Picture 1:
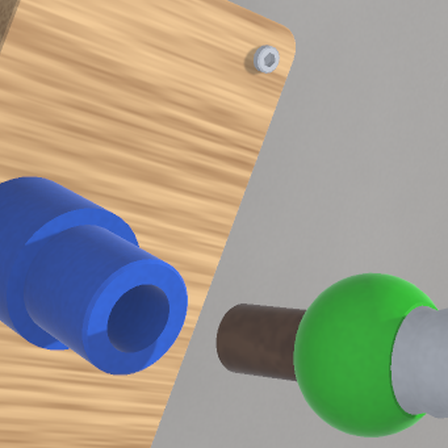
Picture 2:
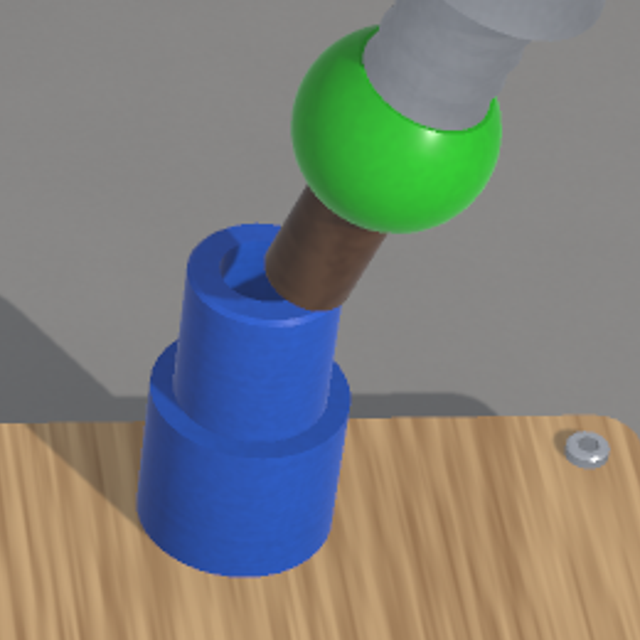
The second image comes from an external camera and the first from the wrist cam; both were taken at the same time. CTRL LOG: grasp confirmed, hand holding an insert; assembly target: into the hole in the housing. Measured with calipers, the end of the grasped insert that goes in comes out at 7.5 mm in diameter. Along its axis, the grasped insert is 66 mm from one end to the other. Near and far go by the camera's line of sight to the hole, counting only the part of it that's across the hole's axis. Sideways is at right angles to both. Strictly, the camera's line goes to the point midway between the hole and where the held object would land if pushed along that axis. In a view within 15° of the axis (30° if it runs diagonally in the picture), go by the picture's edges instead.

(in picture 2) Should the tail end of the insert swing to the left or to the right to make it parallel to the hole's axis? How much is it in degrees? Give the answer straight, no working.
Left, 17°

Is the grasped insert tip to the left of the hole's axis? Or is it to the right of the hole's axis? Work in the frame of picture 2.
Right

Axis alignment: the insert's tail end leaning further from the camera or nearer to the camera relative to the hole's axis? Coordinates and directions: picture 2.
Nearer

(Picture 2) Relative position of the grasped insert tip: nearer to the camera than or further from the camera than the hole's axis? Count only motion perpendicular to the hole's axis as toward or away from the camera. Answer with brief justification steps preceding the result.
Picture 2: tip at [305, 277], hole at [266, 271]
Picture 1: tip at [237, 337], hole at [138, 318]
Let g be the gap along the axis, d the offset away from picture 2's camera, and s the offset to the right in picture 2
s ≈ 3.2 mm
In picture 2 it looks -0.1 mm out along the axis: 0.77 g + 0.64 d = -0.1
In picture 1 it looks 10.2 mm out along the axis: 0.65 g - 0.76 d - 0.06 s = 10.2
Solving: g = 6.6 mm, d = -8.1 mm
Answer: Nearer

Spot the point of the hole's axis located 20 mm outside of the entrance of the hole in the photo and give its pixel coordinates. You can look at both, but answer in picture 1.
[251, 389]

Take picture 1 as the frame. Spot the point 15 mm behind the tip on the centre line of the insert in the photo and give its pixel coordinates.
[349, 351]

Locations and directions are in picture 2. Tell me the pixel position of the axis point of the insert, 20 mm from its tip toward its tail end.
[407, 110]

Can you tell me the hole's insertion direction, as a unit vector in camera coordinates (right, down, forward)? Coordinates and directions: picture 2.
[-0.11, 0.71, 0.70]

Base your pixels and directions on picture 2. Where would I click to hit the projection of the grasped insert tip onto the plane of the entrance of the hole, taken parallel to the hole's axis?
[296, 339]

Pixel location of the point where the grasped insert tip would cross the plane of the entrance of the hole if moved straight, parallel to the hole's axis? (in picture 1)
[202, 317]
